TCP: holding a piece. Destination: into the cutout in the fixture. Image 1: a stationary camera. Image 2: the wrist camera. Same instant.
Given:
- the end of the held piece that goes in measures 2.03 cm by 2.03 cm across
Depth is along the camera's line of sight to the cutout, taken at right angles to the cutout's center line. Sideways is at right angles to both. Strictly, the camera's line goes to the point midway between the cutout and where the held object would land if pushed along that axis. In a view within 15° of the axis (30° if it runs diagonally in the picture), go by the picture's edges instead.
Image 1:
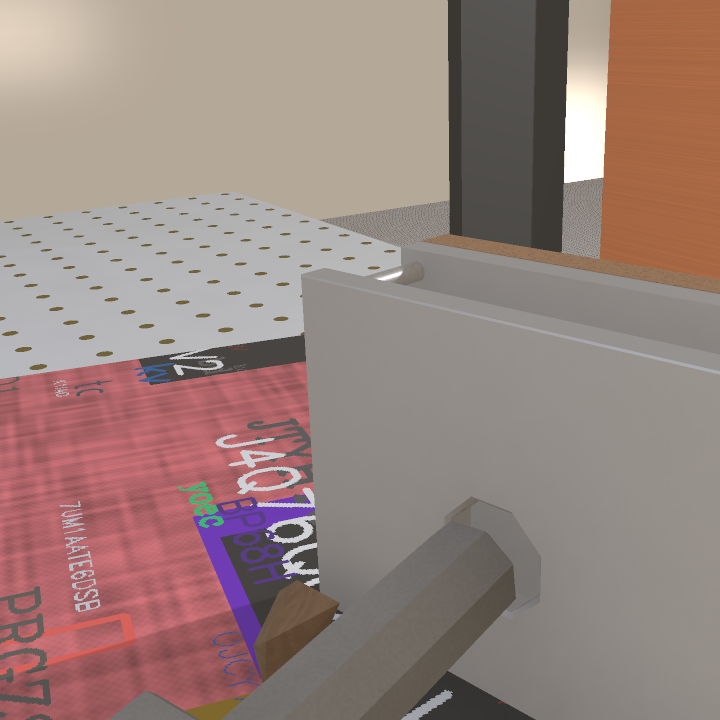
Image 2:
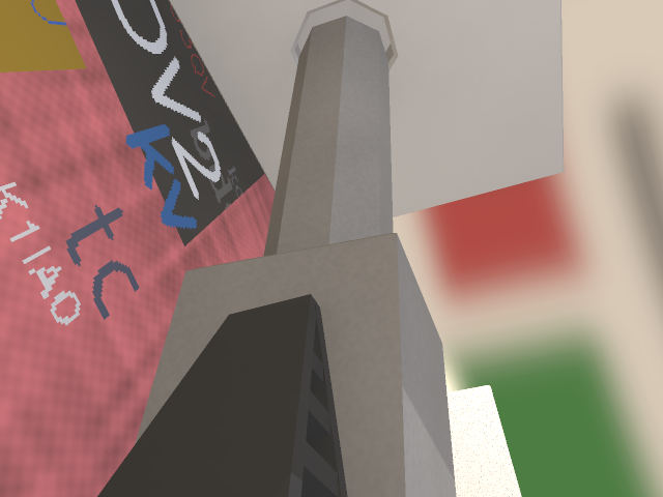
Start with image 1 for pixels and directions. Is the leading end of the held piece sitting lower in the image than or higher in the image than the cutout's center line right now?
higher
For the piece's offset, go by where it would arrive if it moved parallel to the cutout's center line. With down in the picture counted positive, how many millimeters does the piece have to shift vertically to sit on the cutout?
0.6 mm
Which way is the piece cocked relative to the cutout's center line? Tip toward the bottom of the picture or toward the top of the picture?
up
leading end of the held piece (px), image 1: [475, 563]
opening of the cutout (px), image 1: [490, 558]
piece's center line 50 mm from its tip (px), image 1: [317, 715]
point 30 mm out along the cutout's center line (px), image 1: [392, 620]
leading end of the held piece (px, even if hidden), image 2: [344, 56]
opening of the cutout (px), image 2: [344, 53]
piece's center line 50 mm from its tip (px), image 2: [332, 207]
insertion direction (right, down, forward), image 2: [-0.02, -0.70, 0.71]
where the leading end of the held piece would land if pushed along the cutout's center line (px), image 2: [343, 50]
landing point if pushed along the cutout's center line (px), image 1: [487, 556]
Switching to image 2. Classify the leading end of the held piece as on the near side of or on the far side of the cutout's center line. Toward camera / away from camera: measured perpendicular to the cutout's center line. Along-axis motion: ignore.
near side
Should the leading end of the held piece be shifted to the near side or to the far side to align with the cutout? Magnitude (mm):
far side, 0.9 mm
